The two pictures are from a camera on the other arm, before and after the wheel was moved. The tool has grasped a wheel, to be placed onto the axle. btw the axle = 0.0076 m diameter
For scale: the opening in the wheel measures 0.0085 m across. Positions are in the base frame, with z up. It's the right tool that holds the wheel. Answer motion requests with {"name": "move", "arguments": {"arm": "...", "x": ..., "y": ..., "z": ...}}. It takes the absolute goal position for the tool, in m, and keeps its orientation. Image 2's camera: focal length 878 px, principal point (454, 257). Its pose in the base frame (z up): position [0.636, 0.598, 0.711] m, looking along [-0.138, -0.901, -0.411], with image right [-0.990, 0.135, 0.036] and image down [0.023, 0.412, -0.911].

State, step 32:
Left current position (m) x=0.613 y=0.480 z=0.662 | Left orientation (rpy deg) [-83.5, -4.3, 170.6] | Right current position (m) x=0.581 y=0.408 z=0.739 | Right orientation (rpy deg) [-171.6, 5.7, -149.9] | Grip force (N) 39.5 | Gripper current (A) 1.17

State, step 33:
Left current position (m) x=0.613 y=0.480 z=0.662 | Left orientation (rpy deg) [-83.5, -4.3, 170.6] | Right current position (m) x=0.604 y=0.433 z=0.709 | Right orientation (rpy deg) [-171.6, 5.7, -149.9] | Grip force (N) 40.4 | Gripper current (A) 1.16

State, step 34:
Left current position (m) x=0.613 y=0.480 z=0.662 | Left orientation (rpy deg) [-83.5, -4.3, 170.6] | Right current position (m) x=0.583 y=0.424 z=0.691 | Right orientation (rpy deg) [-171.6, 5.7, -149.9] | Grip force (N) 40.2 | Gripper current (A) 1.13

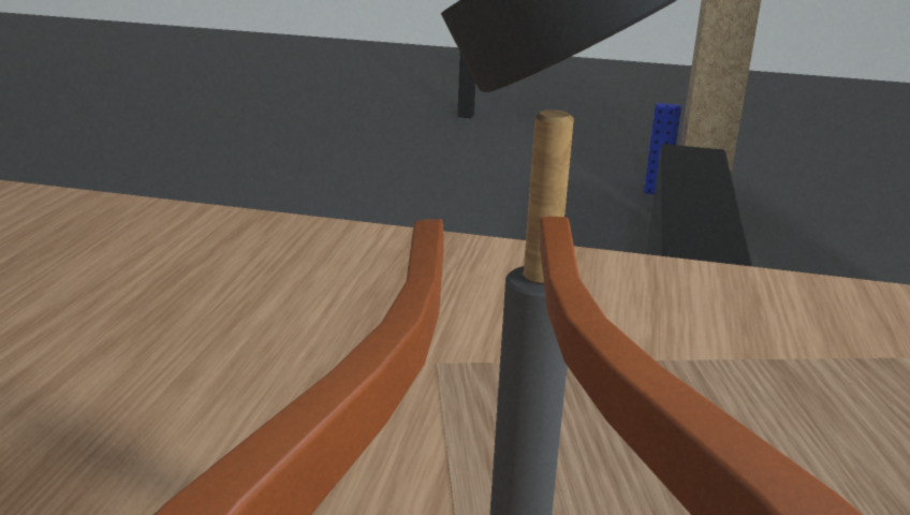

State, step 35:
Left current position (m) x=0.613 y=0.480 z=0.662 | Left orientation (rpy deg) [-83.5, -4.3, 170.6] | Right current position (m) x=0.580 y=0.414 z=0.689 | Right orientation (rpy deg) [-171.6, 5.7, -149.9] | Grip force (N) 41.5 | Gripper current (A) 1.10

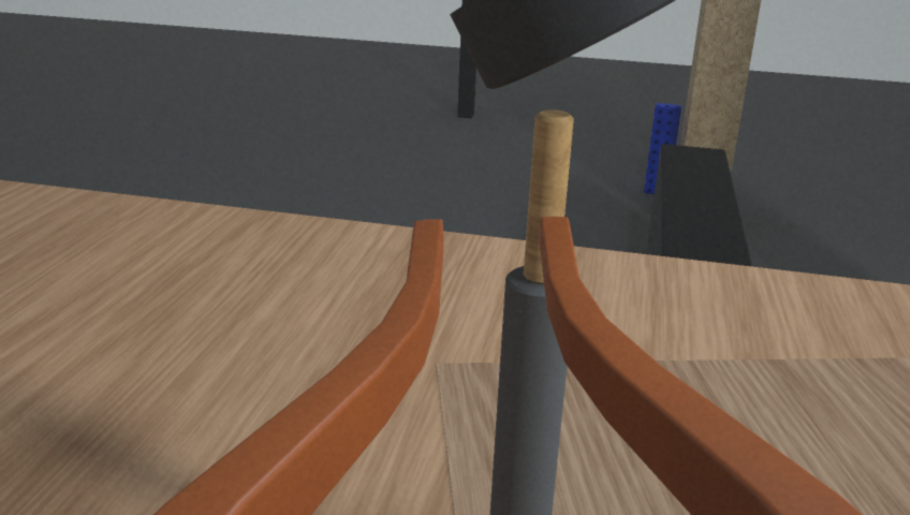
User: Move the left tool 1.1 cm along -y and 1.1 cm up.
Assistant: {"name": "move", "arguments": {"arm": "left", "x": 0.613, "y": 0.469, "z": 0.673}}
